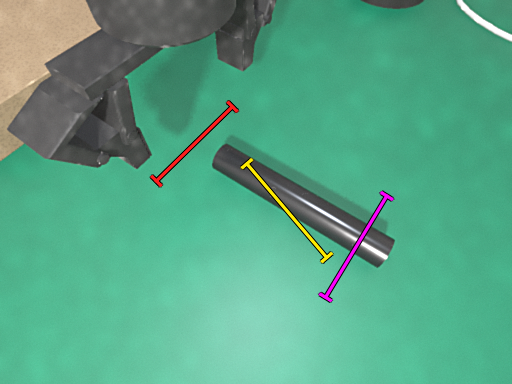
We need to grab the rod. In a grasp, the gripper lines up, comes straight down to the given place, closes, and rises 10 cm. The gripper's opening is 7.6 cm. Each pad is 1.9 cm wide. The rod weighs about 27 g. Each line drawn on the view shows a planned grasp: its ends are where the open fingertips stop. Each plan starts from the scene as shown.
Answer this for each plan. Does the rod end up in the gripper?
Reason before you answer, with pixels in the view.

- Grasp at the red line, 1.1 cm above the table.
Open fingertips: (156, 180) and (232, 106)
Way in: clear.
Between the pads: nothing. They close 1.0 cm to the side of it.
Answer: No.

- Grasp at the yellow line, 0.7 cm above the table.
Open fingertips: (246, 163) and (326, 257)
Way in: a finger hits the rod at (236, 157).
Answer: No.
